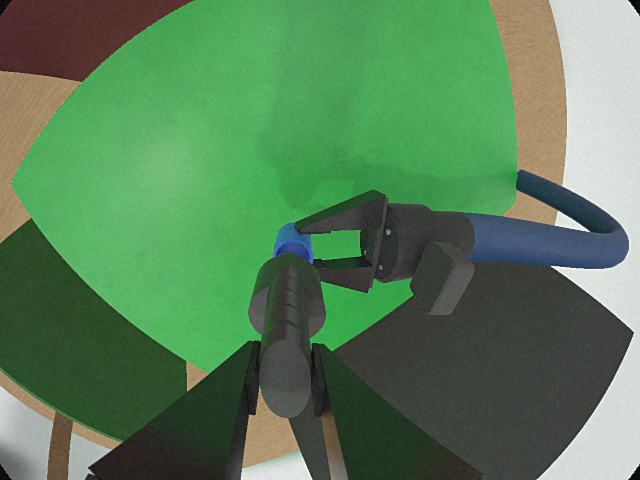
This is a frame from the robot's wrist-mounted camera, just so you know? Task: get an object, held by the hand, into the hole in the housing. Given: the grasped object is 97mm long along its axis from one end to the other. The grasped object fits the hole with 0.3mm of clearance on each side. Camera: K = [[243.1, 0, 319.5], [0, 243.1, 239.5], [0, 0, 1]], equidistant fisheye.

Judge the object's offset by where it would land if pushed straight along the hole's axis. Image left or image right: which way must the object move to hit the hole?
Image right
